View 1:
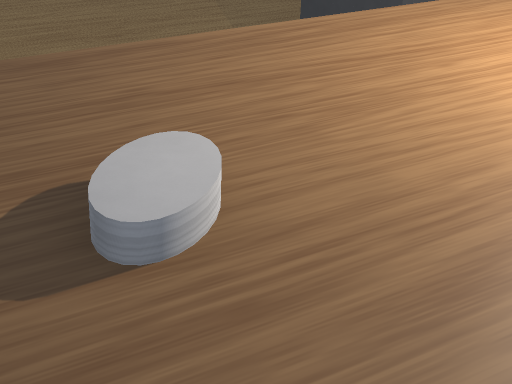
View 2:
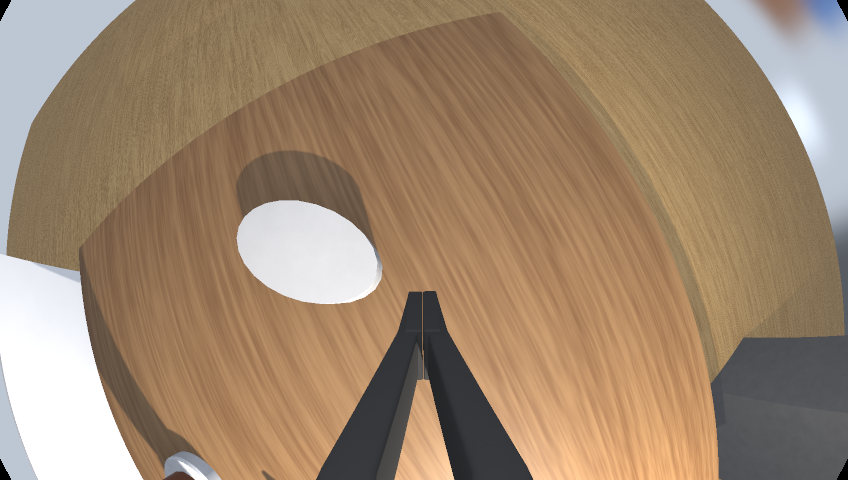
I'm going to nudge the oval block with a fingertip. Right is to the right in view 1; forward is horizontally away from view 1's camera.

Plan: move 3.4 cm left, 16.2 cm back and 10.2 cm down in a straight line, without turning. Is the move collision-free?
No
